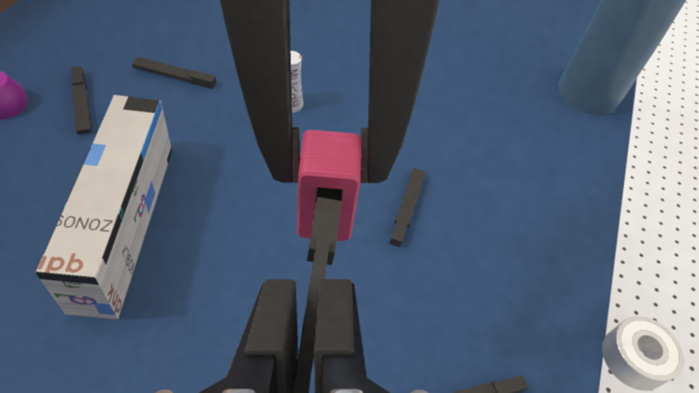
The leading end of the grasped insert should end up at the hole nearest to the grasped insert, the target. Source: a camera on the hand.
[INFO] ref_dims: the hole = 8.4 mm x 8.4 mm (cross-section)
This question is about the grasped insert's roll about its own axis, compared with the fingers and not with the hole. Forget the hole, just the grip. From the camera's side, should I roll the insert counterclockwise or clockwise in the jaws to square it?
counterclockwise
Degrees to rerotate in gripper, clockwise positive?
-9°
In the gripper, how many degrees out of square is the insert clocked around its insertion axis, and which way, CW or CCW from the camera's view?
9° CW
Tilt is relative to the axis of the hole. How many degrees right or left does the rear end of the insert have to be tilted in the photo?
4° right.
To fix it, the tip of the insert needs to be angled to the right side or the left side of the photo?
It needs to be angled to the left side.
